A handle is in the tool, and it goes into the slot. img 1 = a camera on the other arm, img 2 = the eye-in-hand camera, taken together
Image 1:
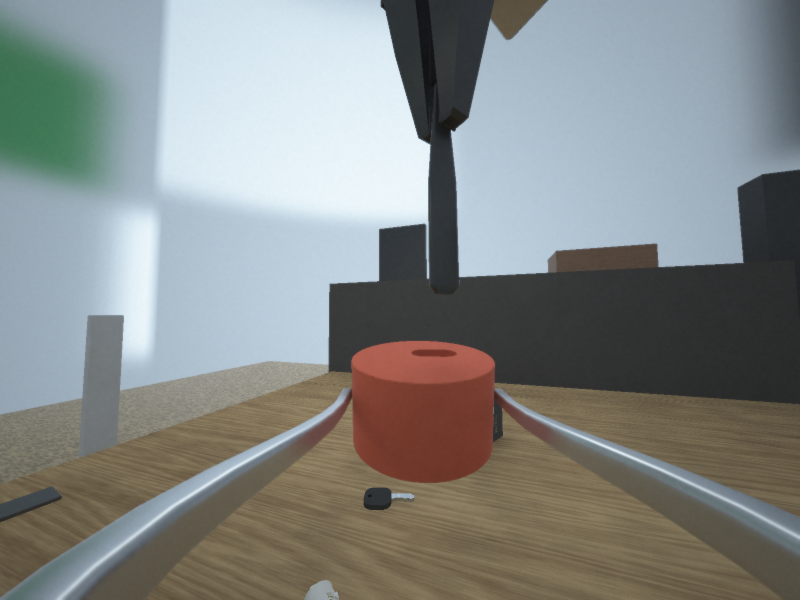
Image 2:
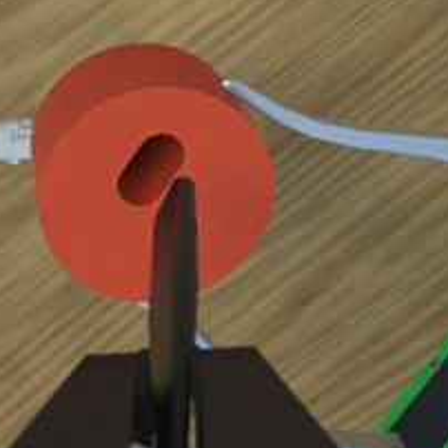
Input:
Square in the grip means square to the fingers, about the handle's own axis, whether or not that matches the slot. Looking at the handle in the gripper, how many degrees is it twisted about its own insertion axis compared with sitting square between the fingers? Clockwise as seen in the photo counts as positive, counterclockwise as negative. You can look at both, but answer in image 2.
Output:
28°

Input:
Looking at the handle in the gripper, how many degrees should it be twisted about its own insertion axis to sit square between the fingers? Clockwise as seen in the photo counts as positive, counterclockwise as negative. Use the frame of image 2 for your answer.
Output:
-28°

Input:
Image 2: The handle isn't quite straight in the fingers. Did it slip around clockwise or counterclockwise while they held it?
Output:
It slipped around clockwise, 28 degrees.

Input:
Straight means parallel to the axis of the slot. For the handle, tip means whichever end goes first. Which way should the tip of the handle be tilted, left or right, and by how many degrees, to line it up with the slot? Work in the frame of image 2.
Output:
Left, 8 degrees

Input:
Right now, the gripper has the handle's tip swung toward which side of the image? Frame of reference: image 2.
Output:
Right

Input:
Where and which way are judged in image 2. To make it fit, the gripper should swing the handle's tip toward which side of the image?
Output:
Left

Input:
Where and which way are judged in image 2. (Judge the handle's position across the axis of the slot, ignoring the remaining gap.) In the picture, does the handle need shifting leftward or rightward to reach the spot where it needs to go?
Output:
It needs shifting leftward.

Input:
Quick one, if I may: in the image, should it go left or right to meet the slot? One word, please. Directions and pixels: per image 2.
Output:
left

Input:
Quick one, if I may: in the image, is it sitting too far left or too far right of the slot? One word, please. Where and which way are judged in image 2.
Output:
right

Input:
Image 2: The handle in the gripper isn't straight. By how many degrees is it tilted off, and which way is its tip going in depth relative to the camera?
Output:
10°, tip away from the camera

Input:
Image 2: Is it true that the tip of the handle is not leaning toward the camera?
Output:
Yes

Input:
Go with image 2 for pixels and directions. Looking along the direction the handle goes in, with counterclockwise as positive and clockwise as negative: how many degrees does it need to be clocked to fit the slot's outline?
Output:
-9°

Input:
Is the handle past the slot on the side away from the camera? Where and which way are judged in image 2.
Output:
No

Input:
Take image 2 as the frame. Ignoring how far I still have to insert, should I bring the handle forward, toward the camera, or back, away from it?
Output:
I should bring it back.

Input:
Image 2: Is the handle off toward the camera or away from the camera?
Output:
toward the camera
